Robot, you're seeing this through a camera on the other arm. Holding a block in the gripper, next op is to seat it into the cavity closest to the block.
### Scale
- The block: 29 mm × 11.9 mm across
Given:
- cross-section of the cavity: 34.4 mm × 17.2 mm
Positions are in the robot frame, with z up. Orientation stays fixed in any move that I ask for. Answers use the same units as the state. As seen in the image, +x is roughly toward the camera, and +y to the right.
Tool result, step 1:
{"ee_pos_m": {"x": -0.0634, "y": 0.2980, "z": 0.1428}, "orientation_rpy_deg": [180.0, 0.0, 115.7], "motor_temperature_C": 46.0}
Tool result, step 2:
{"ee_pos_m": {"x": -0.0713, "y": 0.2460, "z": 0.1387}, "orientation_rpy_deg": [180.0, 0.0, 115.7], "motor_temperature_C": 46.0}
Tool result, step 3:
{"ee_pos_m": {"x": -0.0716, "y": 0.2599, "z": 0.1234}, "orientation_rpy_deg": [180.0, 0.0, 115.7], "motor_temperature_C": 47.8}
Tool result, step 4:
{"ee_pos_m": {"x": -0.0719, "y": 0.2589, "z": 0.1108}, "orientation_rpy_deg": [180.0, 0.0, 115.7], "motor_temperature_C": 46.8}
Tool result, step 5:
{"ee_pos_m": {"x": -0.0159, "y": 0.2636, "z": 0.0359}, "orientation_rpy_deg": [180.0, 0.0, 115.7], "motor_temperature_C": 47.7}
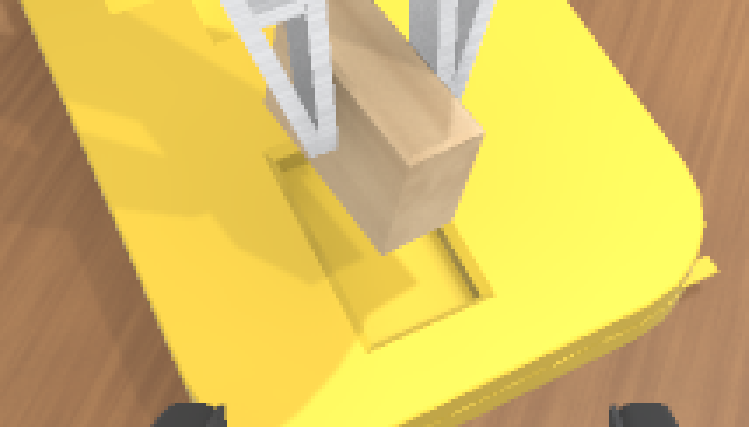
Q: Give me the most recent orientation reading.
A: [180.0, 0.0, 115.7]
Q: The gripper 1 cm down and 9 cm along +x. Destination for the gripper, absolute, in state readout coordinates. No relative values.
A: {"x": 0.0741, "y": 0.2636, "z": 0.0259}
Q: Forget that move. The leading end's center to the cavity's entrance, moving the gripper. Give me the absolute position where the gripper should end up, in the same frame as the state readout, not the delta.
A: {"x": -0.0144, "y": 0.2659, "z": 0.0233}
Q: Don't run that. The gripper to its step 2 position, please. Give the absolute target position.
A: {"x": -0.0713, "y": 0.2460, "z": 0.1387}
